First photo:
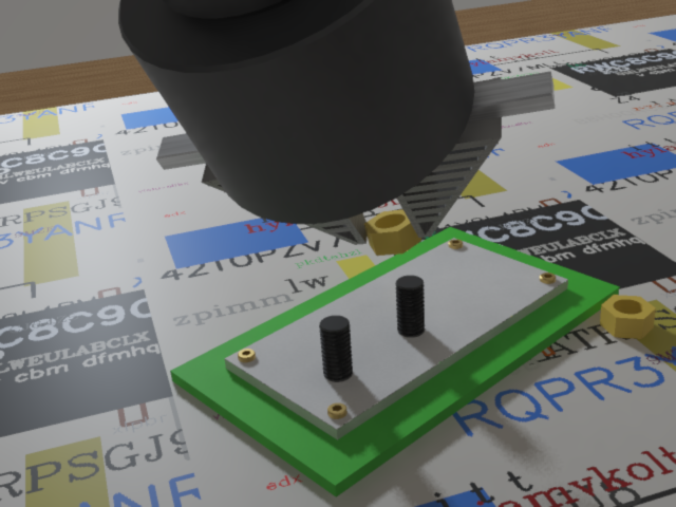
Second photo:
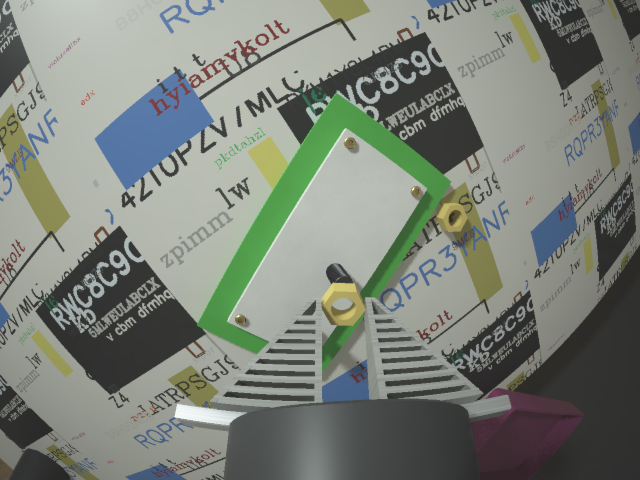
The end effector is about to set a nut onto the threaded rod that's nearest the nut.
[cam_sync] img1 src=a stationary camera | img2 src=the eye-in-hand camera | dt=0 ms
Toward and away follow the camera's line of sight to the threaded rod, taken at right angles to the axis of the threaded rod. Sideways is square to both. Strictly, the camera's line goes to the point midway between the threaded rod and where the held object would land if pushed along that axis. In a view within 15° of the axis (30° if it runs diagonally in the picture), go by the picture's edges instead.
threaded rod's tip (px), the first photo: (409,281)
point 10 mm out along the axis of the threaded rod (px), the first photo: (408,255)
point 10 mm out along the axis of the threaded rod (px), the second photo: (349,294)
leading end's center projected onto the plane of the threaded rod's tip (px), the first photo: (396,281)
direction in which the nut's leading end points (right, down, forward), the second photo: [0.00, -0.28, 0.96]
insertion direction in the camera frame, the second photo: [-0.18, -0.25, 0.95]
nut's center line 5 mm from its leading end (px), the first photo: (392,230)
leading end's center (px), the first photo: (395,243)
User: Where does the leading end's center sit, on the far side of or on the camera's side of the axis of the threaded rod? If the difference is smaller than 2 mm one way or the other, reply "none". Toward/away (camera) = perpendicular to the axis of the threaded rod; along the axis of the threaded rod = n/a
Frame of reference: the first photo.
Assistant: none
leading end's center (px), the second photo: (342,299)
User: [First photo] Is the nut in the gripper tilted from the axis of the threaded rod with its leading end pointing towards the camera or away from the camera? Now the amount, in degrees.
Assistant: 0°
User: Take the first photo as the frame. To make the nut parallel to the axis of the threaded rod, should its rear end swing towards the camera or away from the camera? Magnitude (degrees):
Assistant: 0°
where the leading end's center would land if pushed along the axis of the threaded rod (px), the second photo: (334,286)
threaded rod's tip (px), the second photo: (343,285)
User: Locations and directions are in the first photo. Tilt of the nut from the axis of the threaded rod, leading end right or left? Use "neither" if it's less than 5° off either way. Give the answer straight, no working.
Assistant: right
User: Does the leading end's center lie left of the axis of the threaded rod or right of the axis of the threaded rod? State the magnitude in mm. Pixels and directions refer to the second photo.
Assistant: left, 3.9 mm
